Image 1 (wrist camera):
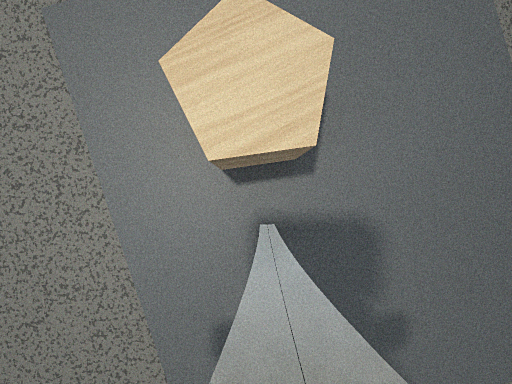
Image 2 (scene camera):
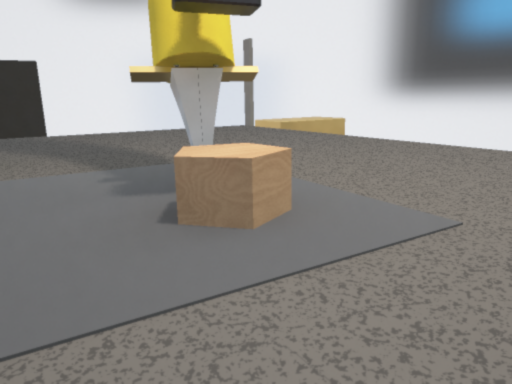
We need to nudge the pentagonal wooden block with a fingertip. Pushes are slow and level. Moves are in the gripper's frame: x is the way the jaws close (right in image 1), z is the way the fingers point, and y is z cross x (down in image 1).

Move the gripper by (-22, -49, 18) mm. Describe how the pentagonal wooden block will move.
It slides, and turns clockwise by about 15° (seen from above).

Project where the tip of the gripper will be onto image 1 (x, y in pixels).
(228, 149)

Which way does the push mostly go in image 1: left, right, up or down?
up

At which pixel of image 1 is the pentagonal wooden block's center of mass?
(251, 99)
